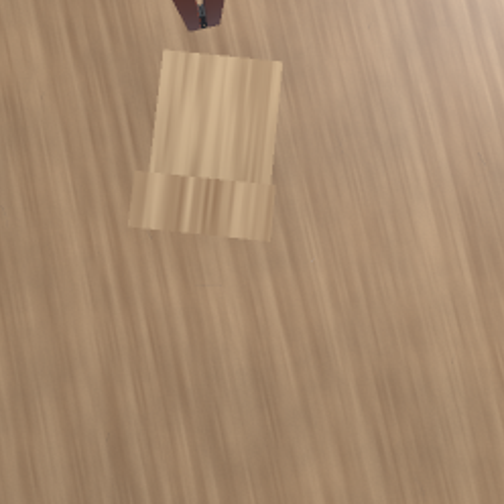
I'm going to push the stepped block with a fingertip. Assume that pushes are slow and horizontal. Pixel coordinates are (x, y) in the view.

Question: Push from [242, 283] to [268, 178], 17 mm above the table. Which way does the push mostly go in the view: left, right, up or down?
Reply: up

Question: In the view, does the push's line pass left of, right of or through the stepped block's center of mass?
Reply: Right of it

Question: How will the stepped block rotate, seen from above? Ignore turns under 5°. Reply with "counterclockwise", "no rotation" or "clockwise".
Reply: counterclockwise
